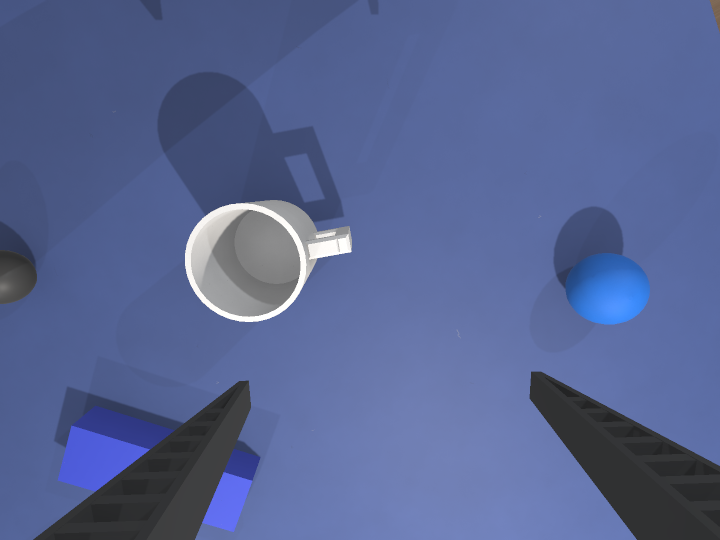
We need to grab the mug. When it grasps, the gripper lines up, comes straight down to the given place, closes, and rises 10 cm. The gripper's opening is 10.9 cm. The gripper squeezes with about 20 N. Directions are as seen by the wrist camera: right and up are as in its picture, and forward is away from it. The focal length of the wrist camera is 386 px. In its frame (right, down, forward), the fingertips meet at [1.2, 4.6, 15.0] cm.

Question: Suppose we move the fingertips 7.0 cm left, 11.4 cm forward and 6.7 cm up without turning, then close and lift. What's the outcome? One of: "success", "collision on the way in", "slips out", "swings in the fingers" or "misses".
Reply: success
